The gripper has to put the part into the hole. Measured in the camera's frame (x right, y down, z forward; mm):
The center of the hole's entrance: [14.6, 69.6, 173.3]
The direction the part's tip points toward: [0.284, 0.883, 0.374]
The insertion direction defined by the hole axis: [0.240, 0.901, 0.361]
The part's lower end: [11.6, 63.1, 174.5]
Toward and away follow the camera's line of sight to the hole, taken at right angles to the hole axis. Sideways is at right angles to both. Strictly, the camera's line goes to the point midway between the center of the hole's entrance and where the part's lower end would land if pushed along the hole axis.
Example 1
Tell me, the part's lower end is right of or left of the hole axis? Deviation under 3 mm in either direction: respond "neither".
neither
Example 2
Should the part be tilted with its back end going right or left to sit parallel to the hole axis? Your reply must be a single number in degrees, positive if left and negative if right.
-3
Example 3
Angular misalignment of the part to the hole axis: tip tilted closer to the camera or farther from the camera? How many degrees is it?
1° farther
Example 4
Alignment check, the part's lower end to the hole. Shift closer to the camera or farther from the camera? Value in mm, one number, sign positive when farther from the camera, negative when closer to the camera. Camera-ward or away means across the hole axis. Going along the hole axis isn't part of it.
-4
